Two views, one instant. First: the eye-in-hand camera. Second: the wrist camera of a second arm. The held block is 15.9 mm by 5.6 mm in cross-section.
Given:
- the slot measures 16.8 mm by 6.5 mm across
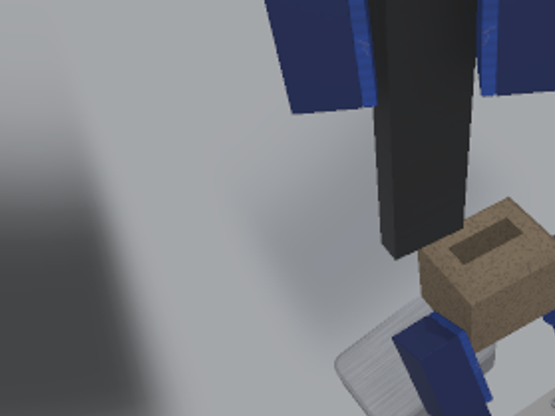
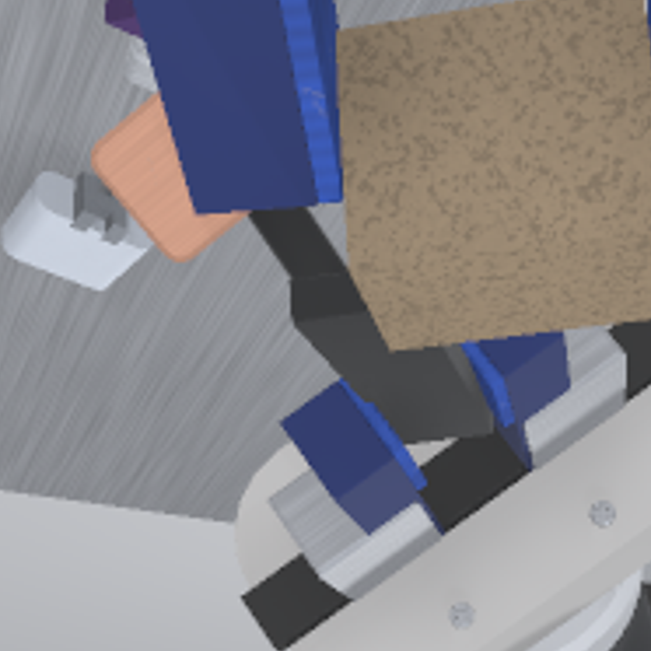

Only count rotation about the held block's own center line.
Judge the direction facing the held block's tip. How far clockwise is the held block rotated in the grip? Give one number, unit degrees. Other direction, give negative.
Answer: 31

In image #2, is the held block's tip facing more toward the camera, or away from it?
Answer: Toward
